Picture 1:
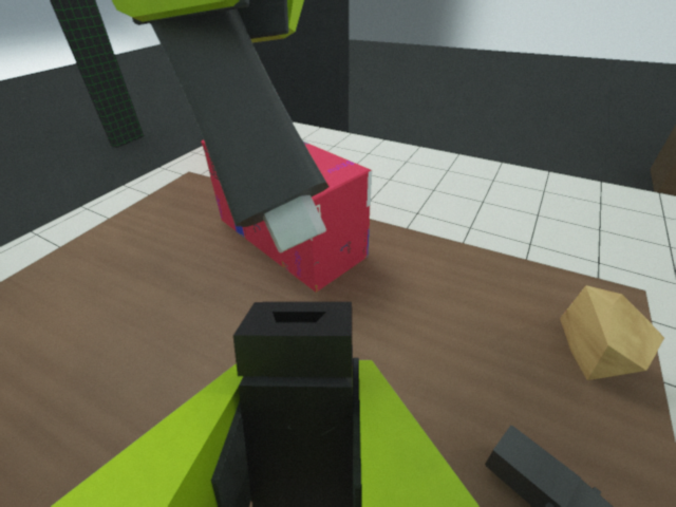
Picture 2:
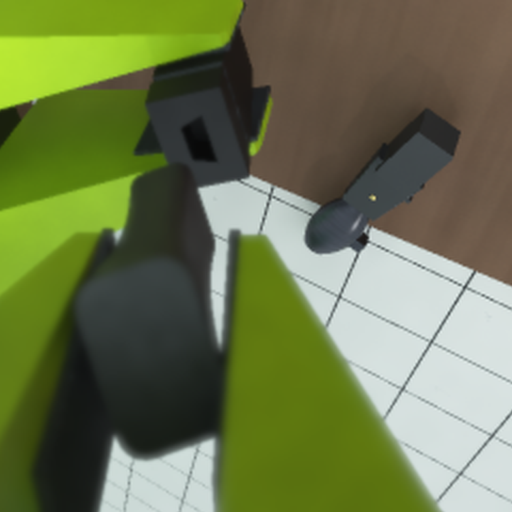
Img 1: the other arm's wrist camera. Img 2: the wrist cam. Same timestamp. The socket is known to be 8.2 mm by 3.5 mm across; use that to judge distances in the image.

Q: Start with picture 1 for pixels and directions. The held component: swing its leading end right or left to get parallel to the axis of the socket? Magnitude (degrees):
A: left, 22 deg

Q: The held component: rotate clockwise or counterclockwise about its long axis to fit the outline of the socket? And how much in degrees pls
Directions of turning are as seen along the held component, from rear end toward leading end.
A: clockwise, 3 deg

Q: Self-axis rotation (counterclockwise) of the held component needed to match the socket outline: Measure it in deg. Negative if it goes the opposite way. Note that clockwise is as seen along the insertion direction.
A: -3

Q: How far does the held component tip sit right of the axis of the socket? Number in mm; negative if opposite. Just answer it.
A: 1.1

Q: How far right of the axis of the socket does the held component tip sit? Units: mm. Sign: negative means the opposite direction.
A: 1.1

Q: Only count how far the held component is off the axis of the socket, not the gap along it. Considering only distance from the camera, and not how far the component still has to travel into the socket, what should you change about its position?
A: Move it farther from the camera

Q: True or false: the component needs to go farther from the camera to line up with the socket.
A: True

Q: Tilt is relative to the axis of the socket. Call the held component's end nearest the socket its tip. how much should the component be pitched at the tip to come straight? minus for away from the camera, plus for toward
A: -17°

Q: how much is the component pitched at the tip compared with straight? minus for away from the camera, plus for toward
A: +17°

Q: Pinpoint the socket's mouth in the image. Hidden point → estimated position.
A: (297, 317)

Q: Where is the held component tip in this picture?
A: (301, 242)

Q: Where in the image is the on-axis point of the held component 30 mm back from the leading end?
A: (201, 29)

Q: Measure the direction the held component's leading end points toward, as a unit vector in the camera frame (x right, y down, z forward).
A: [0.43, 0.91, 0.01]

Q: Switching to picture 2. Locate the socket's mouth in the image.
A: (198, 141)

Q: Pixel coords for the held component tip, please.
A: (174, 207)

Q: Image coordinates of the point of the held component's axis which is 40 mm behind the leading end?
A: (158, 325)

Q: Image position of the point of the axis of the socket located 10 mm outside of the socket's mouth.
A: (191, 185)

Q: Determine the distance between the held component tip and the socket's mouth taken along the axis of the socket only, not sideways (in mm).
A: 11.8 mm

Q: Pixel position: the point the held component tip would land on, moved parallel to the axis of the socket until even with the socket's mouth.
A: (183, 154)

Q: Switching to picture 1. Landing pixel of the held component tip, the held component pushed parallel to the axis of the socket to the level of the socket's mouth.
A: (306, 325)

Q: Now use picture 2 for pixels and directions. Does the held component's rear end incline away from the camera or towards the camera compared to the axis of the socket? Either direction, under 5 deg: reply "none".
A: towards
